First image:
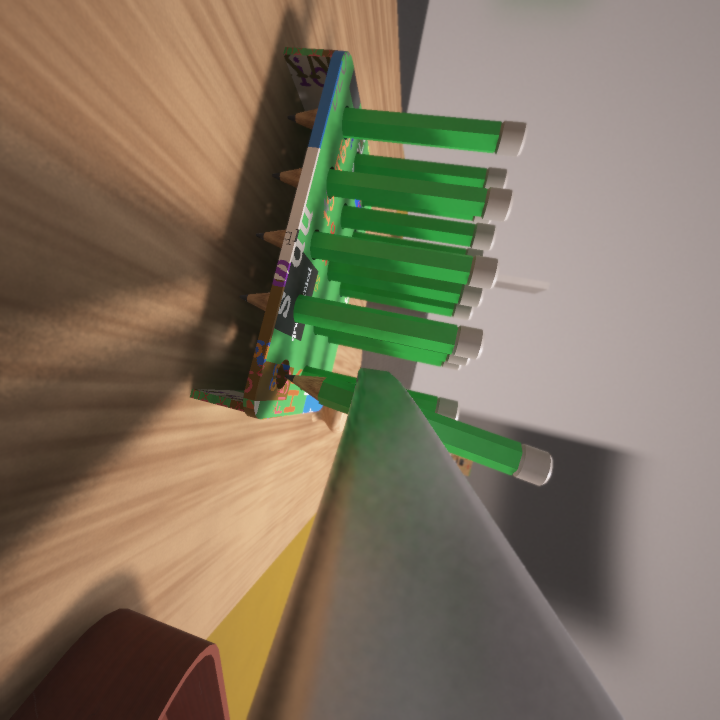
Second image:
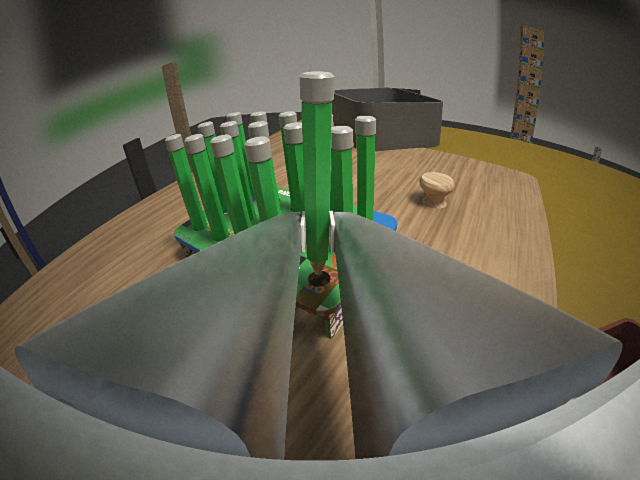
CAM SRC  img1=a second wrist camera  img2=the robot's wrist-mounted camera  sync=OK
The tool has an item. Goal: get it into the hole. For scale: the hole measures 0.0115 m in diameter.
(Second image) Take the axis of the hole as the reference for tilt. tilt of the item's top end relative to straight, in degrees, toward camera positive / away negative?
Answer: +4.8°

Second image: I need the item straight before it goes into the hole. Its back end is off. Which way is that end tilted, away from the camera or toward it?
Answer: Toward the camera.

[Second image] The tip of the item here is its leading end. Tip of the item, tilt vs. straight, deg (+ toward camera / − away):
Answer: -4.8°

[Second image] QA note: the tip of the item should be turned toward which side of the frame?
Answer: Right

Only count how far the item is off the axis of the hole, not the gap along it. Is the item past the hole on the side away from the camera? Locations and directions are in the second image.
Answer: No
